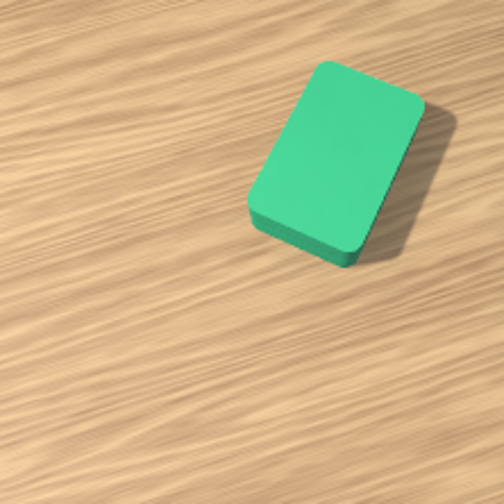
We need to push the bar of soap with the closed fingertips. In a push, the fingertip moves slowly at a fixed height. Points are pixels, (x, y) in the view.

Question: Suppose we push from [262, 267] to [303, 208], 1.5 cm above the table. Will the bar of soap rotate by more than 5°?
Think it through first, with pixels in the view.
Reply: In the view, it goes mostly up.
The center of mass is at [336, 162].
The push's line passes through the center of mass.
Pushing up, through the center of mass, slides it with almost no turn.
Answer: No.
